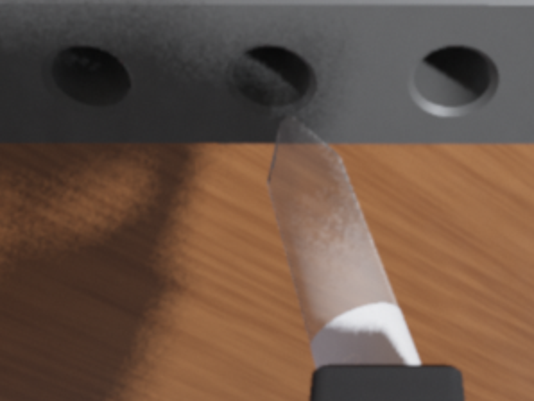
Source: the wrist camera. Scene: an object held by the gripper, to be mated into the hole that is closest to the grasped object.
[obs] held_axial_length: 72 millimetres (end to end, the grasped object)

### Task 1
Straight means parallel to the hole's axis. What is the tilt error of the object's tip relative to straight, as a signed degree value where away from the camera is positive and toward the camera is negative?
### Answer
-3°
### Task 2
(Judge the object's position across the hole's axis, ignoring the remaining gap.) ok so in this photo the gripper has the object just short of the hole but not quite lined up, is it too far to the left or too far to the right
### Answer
too far to the right
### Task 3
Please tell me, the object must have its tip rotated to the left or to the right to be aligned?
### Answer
To the right.
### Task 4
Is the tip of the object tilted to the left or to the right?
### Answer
The tip is tilted to the left.
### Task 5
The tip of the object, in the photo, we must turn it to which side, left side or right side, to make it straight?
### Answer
right
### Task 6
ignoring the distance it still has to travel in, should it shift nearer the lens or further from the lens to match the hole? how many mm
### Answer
nearer the lens, 5.1 mm
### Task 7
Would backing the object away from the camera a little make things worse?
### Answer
Yes
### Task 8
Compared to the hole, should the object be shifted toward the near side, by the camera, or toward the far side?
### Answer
Toward the near side, 5.1 mm.
